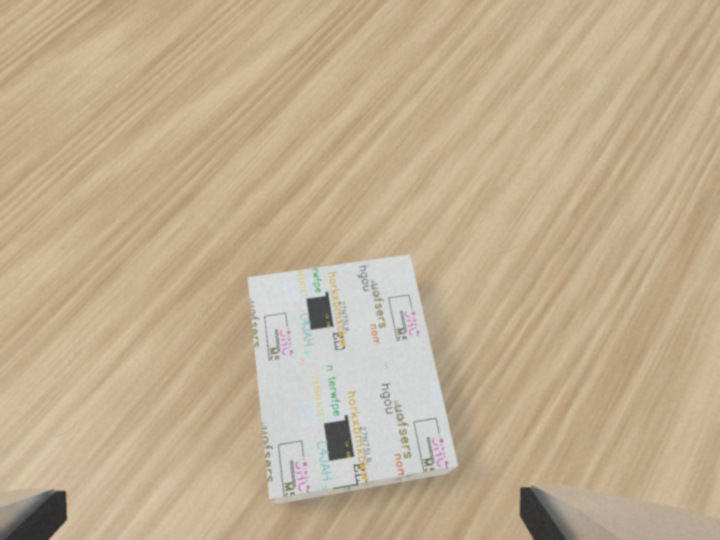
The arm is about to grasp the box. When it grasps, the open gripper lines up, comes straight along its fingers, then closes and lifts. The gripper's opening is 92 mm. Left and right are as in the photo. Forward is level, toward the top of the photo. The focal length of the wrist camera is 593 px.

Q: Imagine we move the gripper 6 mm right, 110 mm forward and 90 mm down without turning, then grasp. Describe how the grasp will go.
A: The fingers miss it, and close on air.
